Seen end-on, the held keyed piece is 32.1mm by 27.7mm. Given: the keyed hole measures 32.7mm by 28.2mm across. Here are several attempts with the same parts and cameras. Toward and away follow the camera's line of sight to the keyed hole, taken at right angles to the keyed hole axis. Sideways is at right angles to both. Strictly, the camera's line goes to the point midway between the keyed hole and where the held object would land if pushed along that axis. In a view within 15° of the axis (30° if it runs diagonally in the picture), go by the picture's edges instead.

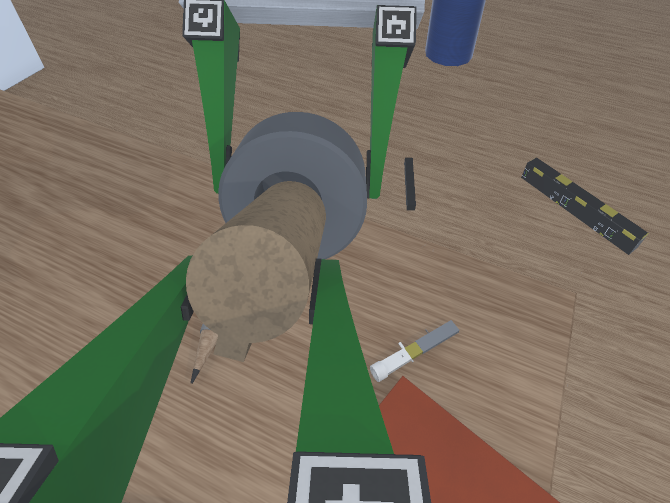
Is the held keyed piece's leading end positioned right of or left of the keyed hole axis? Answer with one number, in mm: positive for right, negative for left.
2.3
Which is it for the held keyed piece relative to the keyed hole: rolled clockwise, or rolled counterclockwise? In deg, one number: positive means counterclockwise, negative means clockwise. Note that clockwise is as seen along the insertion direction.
-14
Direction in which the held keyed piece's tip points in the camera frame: [0.00, -0.16, 0.99]

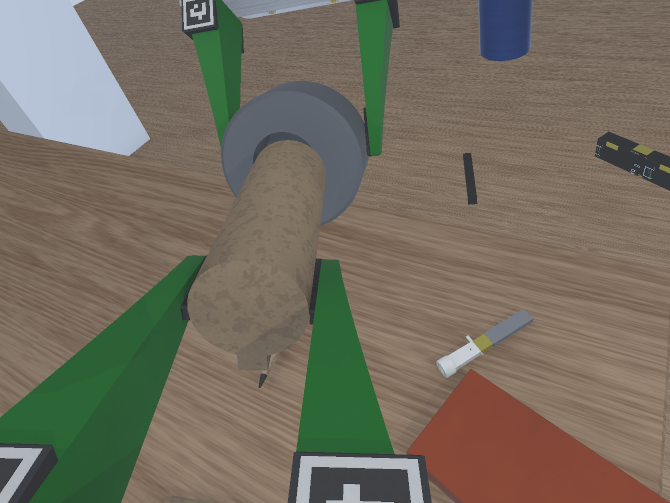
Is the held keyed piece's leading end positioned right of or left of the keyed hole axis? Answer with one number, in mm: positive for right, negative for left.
7.6
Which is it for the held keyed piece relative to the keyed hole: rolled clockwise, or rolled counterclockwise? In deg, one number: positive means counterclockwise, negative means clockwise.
-11
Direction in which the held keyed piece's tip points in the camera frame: [0.01, -0.44, 0.90]

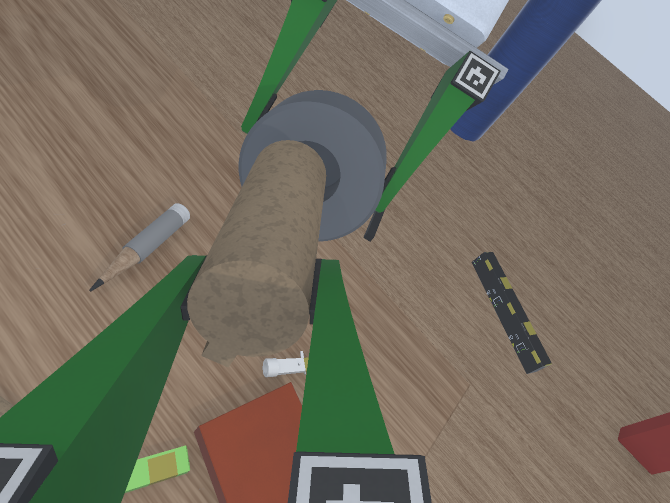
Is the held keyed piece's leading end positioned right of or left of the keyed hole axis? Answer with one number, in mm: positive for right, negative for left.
-3.2
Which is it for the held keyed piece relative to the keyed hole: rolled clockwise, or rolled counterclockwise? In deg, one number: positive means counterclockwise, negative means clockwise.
-1
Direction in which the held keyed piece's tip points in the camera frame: [0.01, -0.44, 0.90]

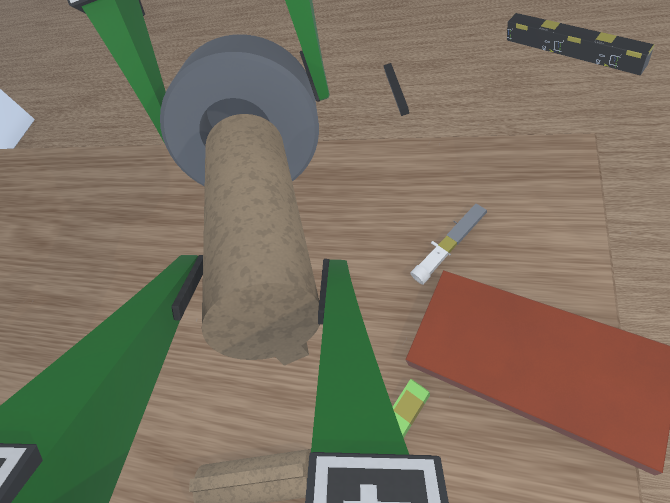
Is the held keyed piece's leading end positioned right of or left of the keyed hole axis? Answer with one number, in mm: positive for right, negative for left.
4.4
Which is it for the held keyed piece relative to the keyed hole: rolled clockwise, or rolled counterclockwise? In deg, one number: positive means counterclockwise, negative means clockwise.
4
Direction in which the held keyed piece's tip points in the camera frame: [-0.22, -0.61, 0.76]

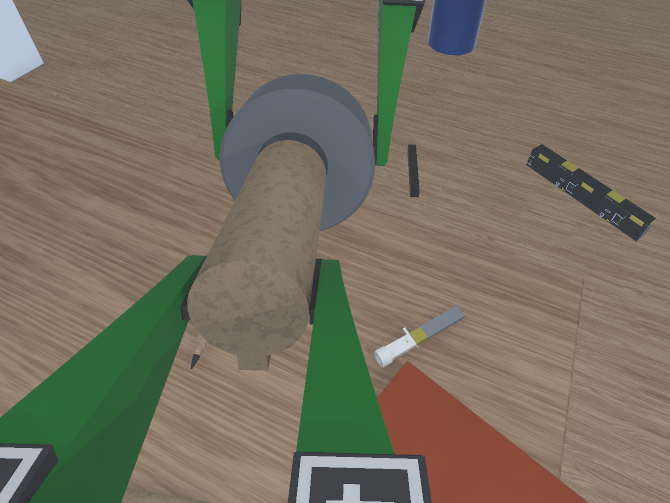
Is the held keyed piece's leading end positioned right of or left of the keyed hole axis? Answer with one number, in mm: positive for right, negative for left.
0.0
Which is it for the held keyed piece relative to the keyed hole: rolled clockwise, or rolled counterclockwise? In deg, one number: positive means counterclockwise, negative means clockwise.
0
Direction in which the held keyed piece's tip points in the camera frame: [0.01, -0.44, 0.90]

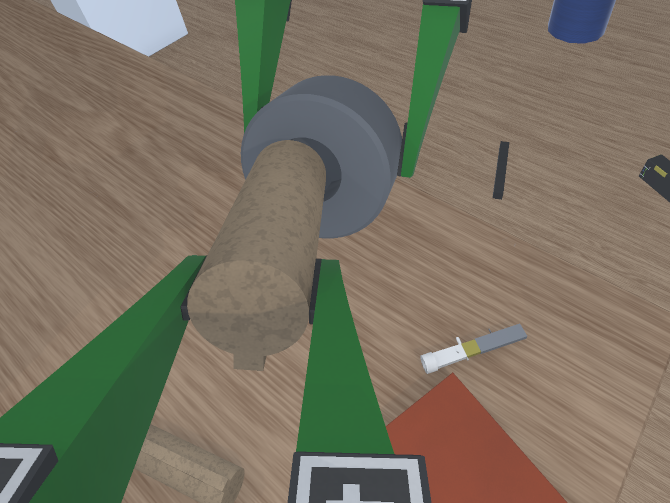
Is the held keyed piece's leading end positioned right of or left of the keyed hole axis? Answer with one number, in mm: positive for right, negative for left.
-4.1
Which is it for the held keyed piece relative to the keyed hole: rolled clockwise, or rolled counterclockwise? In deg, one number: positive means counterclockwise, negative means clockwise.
-4
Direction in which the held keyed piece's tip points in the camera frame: [0.01, -0.44, 0.90]

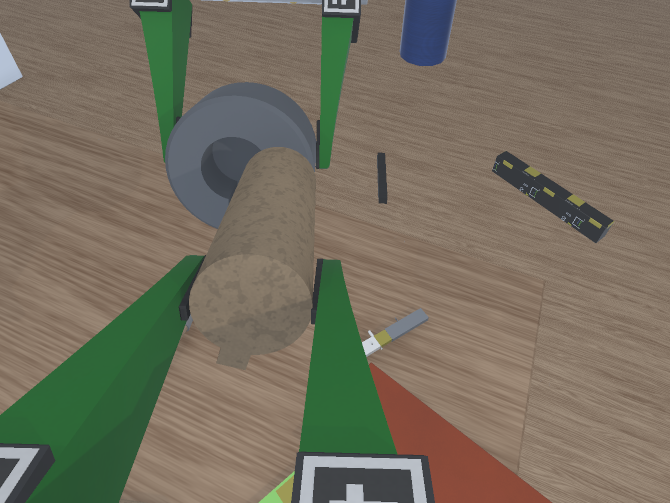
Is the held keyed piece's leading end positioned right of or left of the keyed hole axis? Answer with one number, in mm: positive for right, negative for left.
17.8
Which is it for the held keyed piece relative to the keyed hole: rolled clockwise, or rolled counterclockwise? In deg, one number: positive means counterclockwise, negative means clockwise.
-18
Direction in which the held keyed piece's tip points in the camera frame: [-0.05, -0.40, 0.92]

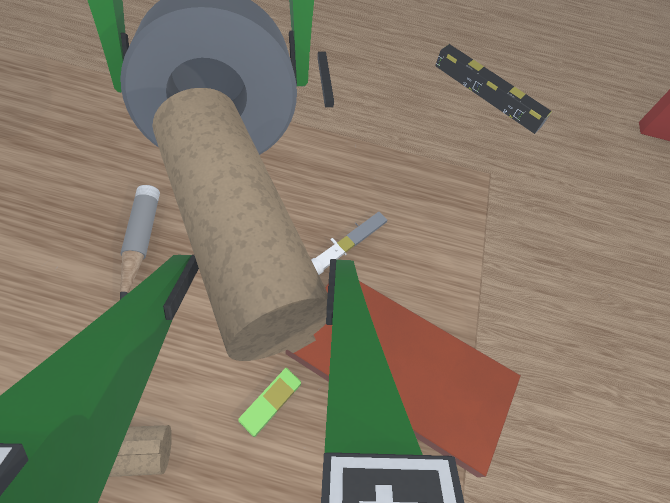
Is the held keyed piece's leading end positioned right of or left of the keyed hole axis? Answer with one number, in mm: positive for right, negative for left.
-2.7
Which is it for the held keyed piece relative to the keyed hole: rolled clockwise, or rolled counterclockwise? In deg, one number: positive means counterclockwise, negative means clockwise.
22
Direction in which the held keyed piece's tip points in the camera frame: [-0.44, -0.73, 0.52]
